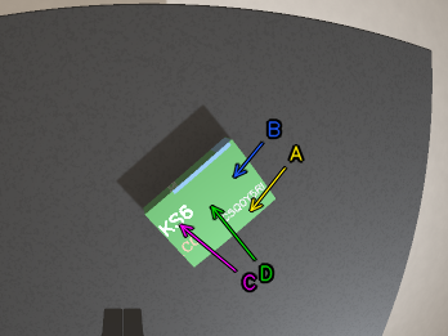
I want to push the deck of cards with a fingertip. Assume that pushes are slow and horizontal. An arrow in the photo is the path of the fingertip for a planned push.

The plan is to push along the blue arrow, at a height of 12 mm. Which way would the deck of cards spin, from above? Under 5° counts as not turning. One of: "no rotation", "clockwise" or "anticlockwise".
no rotation
